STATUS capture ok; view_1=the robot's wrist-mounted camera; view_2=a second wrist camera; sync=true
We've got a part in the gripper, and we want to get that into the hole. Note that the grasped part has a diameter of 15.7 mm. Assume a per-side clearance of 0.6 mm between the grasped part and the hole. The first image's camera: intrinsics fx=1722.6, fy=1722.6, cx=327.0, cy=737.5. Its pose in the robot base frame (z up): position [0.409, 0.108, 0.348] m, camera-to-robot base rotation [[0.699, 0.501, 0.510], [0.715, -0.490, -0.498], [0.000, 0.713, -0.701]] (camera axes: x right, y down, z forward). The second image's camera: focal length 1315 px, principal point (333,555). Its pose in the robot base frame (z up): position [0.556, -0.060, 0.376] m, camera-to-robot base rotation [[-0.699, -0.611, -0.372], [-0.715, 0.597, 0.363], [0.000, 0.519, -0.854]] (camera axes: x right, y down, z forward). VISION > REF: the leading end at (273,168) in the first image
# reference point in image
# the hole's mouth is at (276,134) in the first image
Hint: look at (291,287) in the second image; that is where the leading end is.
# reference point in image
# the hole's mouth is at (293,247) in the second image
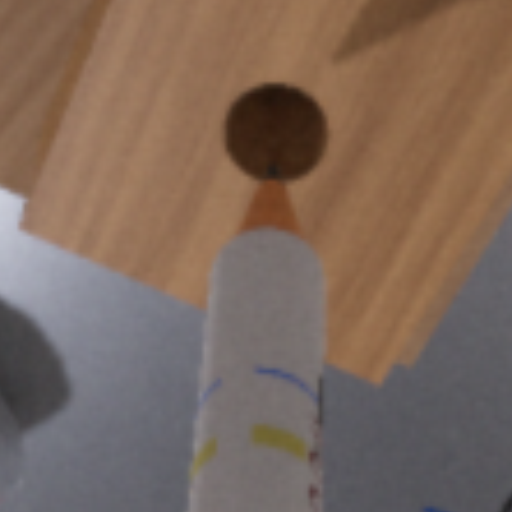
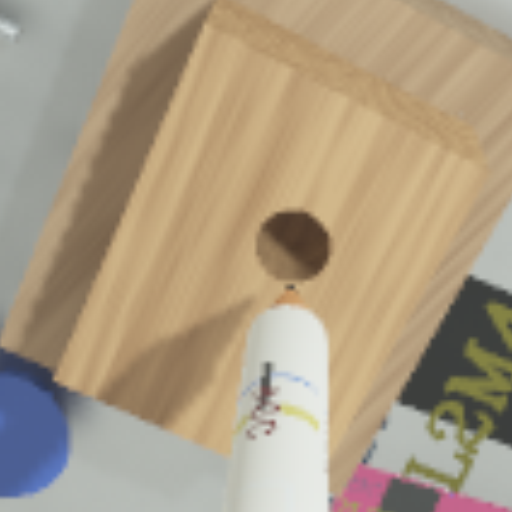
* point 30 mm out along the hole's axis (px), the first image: (271,230)
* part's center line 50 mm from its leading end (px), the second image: (284,382)
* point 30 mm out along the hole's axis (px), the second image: (289,293)
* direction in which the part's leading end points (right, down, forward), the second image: [0.00, -0.52, 0.86]
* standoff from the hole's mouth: 17.6 mm
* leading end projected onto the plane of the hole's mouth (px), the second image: (293,260)
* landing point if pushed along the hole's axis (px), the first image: (276,115)
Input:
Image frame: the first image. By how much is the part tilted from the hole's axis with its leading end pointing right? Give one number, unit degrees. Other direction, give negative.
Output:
0
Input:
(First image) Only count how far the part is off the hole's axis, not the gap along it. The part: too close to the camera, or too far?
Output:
Too close
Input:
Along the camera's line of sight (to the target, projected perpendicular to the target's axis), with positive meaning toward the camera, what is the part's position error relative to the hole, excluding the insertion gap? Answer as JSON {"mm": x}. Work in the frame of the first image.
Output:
{"mm": 3.2}
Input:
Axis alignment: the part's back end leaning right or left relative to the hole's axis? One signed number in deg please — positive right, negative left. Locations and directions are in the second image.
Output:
0
